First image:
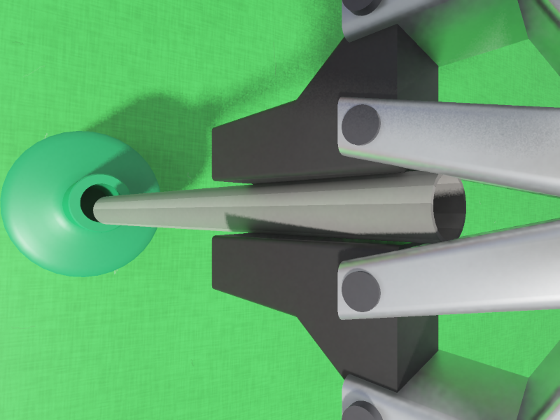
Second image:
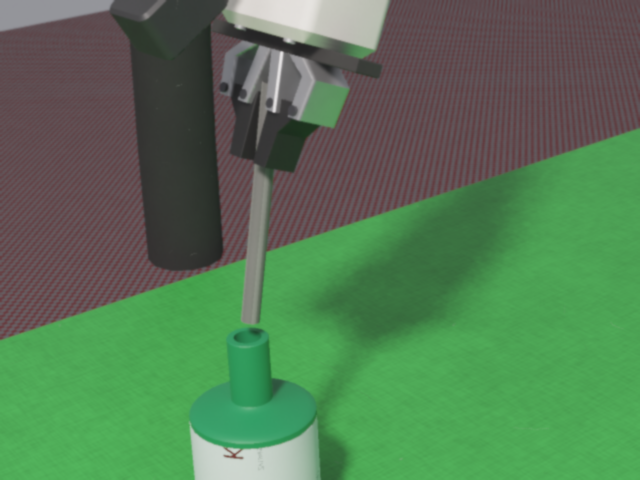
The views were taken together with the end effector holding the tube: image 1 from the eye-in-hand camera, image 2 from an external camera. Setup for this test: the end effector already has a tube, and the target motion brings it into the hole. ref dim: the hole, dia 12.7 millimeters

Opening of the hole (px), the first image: (101, 203)
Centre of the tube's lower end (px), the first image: (107, 210)
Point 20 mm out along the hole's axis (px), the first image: (111, 202)
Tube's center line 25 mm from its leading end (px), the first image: (142, 209)
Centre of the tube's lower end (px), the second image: (250, 320)
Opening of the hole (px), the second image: (247, 336)
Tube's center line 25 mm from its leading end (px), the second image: (255, 267)
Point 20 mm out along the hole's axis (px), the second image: (244, 296)
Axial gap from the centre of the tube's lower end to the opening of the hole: 9 mm
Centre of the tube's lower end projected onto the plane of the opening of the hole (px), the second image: (251, 338)
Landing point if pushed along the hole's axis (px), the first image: (103, 210)

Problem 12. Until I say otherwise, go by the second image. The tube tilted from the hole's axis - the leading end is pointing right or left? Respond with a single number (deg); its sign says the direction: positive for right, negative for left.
-8.8

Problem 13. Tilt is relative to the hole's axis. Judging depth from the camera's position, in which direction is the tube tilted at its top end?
Away from the camera's position

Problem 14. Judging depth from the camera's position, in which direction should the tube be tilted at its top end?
Toward the camera's position

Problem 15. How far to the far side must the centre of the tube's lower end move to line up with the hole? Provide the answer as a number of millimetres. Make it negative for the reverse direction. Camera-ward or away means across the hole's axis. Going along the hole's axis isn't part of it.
+2

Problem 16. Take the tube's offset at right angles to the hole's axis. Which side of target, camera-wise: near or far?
Near.

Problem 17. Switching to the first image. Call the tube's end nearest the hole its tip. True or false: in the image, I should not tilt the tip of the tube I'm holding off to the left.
True

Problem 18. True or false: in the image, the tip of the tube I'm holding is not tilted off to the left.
False
